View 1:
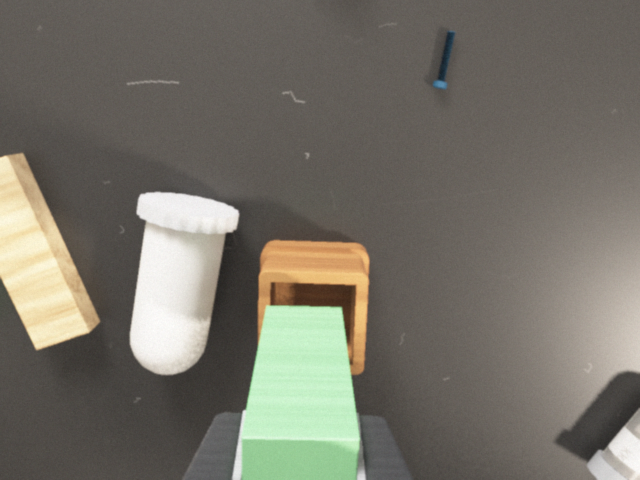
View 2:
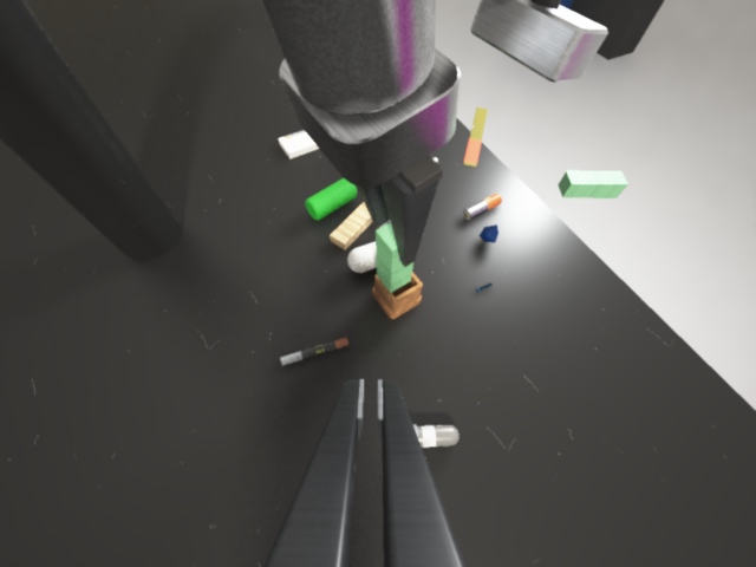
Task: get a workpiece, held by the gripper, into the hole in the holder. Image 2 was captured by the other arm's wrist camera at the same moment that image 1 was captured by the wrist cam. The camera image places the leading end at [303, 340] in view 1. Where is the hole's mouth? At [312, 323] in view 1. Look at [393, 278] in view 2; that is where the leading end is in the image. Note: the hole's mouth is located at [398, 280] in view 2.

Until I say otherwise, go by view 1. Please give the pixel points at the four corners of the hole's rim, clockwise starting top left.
[270, 281], [356, 284], [352, 364], [269, 362]

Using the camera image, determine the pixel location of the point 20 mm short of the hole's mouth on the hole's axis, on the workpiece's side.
[311, 348]

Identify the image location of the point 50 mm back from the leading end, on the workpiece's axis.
[300, 431]

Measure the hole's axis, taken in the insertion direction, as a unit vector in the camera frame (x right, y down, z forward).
[0.01, -0.23, 0.97]

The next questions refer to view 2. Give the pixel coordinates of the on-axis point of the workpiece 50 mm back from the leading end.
[395, 248]

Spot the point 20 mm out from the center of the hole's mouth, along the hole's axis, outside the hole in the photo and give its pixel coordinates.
[400, 268]

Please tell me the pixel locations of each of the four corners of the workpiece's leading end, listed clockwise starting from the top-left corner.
[376, 275], [396, 263], [410, 281], [390, 293]

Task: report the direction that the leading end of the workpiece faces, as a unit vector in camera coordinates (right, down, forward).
[0.00, 0.47, 0.88]

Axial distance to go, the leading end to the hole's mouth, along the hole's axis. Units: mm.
4 mm

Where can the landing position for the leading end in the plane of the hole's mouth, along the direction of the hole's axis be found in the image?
[393, 280]

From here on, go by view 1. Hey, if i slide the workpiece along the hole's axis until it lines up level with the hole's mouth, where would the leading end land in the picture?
[303, 336]

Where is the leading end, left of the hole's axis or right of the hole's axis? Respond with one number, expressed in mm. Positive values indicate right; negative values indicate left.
-3

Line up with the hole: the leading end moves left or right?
right

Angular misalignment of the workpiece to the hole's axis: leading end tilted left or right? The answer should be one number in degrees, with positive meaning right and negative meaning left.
-1

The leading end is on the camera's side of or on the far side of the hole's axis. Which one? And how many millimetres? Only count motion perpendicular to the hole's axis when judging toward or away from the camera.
far side, 4 mm

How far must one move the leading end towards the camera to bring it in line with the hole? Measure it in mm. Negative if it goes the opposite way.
4

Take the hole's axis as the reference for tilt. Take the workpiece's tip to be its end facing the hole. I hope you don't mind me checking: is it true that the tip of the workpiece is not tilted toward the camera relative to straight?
No

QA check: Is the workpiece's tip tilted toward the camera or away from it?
The tip is tilted 2° toward the camera.

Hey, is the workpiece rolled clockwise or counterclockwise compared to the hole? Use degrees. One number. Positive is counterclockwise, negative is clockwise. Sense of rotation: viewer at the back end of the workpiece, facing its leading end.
0
